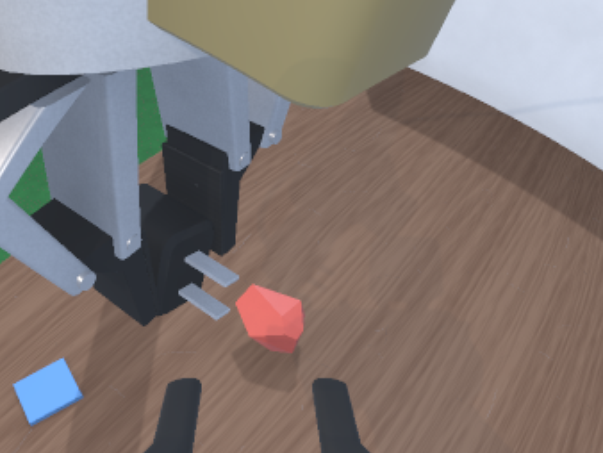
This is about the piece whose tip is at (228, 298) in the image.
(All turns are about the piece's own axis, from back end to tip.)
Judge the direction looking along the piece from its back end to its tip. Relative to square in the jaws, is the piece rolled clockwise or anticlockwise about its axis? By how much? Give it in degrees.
anticlockwise, 19°
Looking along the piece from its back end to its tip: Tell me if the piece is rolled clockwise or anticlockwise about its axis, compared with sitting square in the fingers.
anticlockwise
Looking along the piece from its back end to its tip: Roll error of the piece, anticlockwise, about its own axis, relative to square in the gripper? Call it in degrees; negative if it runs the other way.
19
